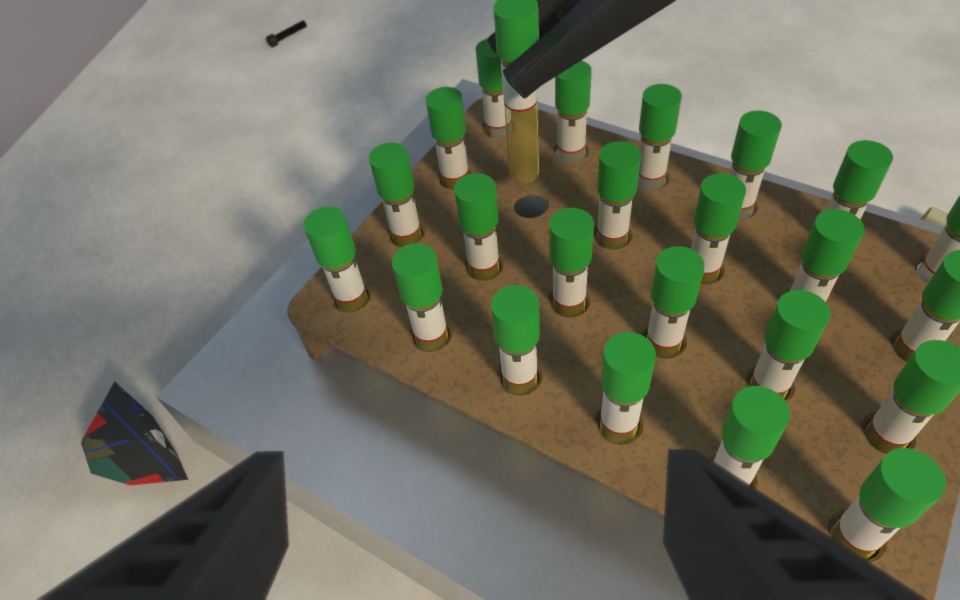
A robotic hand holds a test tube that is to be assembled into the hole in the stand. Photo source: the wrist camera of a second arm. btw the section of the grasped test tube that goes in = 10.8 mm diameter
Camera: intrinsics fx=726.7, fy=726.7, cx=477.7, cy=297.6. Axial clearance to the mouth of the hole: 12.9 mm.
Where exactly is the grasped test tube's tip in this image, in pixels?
(524, 173)

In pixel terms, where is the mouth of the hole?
(530, 204)

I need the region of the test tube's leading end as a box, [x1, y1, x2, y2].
[511, 164, 537, 183]

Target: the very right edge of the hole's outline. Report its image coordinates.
(546, 203)

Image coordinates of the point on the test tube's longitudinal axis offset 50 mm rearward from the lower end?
(518, 56)

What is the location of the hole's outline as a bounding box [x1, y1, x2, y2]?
[513, 192, 546, 216]

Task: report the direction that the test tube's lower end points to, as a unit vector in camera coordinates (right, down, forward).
[0.09, 0.59, 0.80]

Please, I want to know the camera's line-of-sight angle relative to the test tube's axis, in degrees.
46°

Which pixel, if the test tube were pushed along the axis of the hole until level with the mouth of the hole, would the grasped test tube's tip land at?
(525, 199)

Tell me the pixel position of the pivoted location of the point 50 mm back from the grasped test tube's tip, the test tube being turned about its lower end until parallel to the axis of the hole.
(519, 53)

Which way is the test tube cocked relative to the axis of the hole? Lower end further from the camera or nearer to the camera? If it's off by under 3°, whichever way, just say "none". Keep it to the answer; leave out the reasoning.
none

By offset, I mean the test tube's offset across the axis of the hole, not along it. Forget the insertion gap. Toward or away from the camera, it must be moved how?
Toward the camera

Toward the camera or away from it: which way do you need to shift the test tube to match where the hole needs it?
Toward

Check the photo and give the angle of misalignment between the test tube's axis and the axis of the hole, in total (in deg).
2°
